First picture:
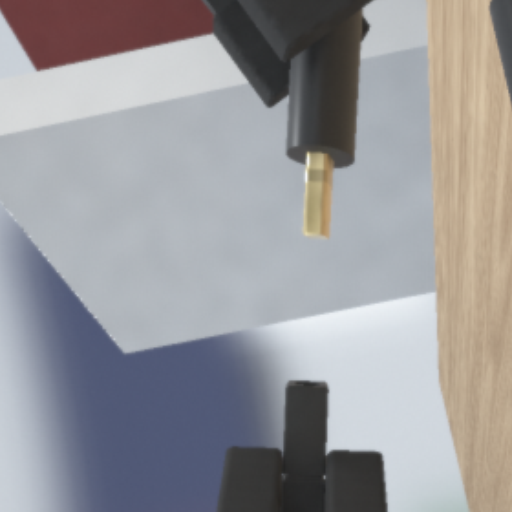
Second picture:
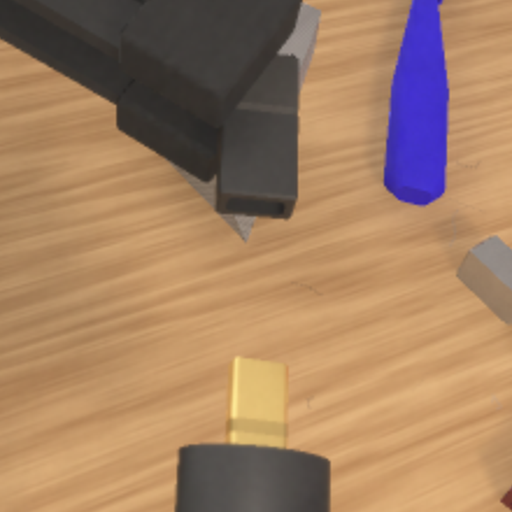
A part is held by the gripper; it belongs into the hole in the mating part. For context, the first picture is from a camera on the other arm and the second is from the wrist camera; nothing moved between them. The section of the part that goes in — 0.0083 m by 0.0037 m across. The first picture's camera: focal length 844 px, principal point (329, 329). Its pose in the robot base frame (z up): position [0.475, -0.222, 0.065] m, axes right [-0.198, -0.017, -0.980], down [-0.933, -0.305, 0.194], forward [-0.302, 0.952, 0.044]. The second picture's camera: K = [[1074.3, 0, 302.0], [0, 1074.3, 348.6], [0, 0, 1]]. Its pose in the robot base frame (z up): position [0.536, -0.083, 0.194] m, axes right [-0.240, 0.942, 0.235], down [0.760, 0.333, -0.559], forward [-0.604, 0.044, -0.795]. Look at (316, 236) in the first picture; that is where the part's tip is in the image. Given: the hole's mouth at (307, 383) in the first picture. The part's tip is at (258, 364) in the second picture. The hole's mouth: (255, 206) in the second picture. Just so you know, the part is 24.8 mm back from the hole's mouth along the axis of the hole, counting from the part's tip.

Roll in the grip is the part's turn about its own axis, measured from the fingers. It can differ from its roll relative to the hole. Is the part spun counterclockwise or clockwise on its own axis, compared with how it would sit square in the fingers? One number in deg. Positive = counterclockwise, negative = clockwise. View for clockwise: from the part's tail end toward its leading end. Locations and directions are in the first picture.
-16

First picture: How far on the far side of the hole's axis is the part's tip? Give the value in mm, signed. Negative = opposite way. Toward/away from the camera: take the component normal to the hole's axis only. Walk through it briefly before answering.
The first picture: leading end at (316, 236), hole at (307, 383)
The second picture: leading end at (258, 364), hole at (255, 206)
Let g be the gap along the axis, d the offset away from the first picture's camera, and s the offset to the right in the first picture
s ≈ 0.6 mm
In the first picture it looks 24.8 mm out along the axis: 1.0 g + 0.08 d = 24.8
In the second picture it looks 1.0 mm across the axis (right is positive): 0.99 d - 0.12 s = 1.0
Solving: g = 24.7 mm, d = 1.1 mm
=> 1.1

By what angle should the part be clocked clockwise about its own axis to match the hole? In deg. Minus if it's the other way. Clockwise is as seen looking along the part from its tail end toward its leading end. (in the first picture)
-9
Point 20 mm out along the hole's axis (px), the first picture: (311, 264)
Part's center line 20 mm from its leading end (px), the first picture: (322, 118)
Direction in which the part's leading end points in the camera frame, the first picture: [-0.05, 1.00, 0.02]
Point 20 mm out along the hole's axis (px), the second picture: (252, 330)
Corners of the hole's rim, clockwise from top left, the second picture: (228, 197), (286, 202), (282, 215), (225, 210)
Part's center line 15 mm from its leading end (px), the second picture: (255, 467)
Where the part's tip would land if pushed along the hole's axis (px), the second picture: (262, 209)
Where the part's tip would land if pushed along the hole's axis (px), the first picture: (311, 382)

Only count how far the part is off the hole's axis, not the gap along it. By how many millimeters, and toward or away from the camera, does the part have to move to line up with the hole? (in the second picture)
0.8 mm toward the camera.

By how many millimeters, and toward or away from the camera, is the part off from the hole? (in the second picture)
0.8 mm away from the camera.
